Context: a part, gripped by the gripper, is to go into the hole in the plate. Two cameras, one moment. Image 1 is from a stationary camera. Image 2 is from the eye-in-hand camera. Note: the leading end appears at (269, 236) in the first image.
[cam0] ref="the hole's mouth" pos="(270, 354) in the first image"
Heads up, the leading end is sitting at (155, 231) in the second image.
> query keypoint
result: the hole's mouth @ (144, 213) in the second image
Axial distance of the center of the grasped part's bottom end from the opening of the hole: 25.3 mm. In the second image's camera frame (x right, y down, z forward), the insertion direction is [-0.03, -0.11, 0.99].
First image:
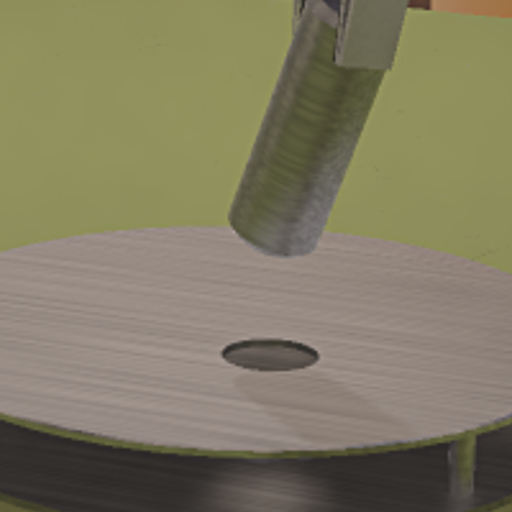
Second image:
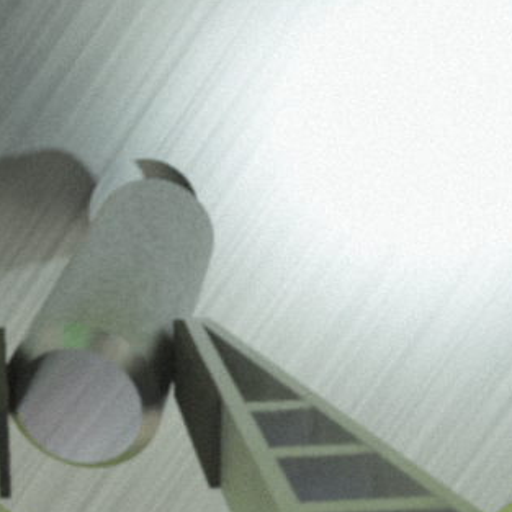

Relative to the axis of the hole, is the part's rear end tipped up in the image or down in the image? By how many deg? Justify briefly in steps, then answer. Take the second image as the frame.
Leading end at (155, 231)
50 mm back along its center line: (83, 392)
If it were straight, that would be at (218, 307)
The difference has a component of 92.9 px down in the image
At about 8.53 px/mm, that's 92.9 / 8.53 = 10.9 mm
Its rear end leans asin(10.9 / 50) = 13° that way, so its leading end points up in the image
=> Down, 13°

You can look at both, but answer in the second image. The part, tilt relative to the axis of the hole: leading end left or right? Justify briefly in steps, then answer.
Leading end at (155, 231)
50 mm back along its center line: (83, 392)
If it were straight, that would be at (218, 307)
The difference has a component of 129.2 px left
At about 8.71 px/mm, that's 129.2 / 8.71 = 14.8 mm
Its rear end leans asin(14.8 / 50) = 17° that way, so its leading end points right
=> Right

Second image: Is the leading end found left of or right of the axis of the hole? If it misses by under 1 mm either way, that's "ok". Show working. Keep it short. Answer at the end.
Leading end at (155, 231), hole at (144, 213)
Gap along the axis ≈ 25.3 mm
Pushed straight in, it lands at (136, 207)
Its miss has a component of 8.5 px left
Scale that way ≈ 5.57 px/mm
Offset = 8.5 / 5.57 = 1.5 mm
=> Left

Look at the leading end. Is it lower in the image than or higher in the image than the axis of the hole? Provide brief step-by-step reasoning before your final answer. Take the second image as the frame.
Leading end at (155, 231), hole at (144, 213)
Gap along the axis ≈ 25.3 mm
Pushed straight in, it lands at (136, 207)
Its miss has a component of 6.6 px up in the image
Scale that way ≈ 5.53 px/mm
Offset = 6.6 / 5.53 = 1.2 mm
=> Higher
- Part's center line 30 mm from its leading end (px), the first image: (318, 109)
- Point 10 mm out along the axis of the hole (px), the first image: (271, 307)
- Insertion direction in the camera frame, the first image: [-0.02, 0.98, 0.22]
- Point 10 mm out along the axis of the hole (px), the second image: (152, 222)
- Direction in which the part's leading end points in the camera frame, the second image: [0.27, -0.32, 0.91]
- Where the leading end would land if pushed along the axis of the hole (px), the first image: (266, 357)
